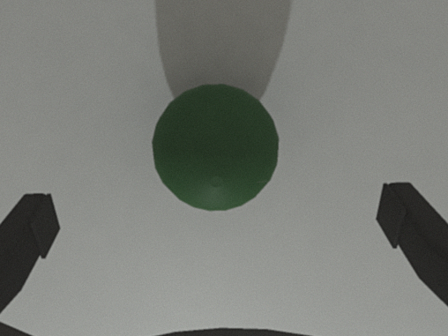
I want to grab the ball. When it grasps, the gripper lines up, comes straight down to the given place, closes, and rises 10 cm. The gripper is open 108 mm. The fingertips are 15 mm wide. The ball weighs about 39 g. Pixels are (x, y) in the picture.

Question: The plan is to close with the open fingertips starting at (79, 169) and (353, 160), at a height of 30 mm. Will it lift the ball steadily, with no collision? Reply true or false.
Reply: true
